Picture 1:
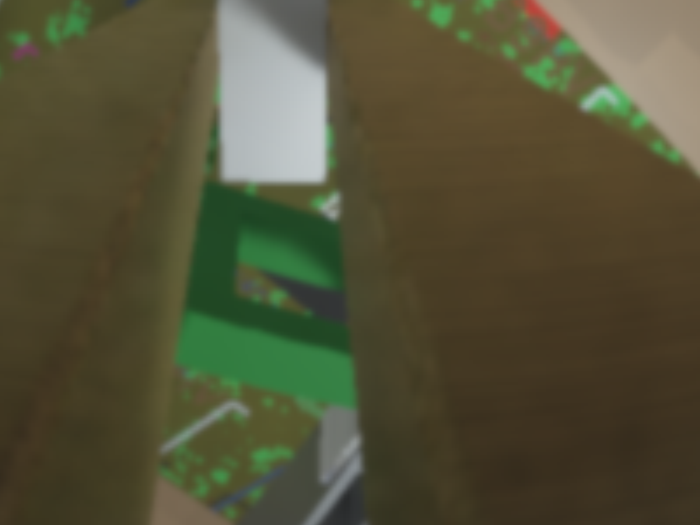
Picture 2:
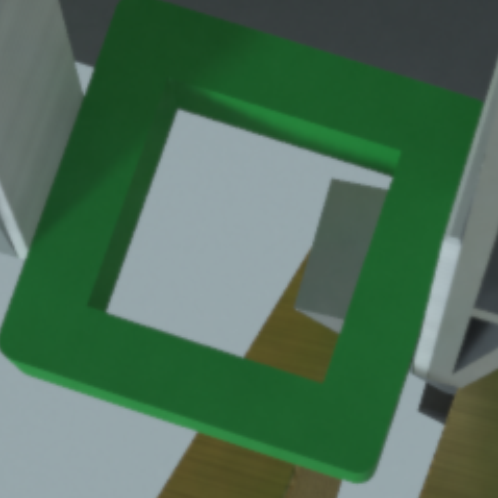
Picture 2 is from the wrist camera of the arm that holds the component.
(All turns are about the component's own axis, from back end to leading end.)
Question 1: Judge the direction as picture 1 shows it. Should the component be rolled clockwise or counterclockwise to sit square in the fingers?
Clockwise
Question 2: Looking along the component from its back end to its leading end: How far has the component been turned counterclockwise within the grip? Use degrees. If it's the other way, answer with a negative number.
-1.6
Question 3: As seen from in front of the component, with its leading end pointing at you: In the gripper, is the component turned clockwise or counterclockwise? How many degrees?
1.6° counterclockwise
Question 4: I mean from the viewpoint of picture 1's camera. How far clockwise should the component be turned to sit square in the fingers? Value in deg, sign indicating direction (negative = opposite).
1.6
